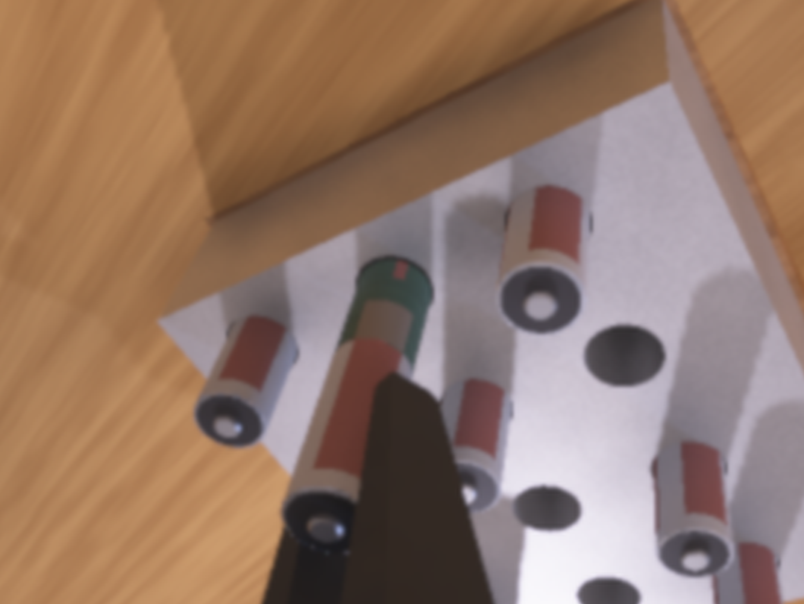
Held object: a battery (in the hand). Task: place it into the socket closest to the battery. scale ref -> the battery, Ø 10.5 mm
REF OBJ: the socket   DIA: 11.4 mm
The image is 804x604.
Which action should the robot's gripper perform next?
It's lined up and straight, so slide it straight in.
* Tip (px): (395, 290)
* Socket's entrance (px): (394, 290)
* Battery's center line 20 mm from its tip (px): (368, 381)
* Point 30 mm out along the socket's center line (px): (351, 434)
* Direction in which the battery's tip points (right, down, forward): [0.17, -0.65, 0.75]
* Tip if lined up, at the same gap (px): (394, 290)
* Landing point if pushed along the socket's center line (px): (395, 289)
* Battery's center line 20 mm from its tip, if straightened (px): (368, 381)
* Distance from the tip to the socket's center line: 0.2 mm
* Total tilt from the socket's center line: 0 degrees
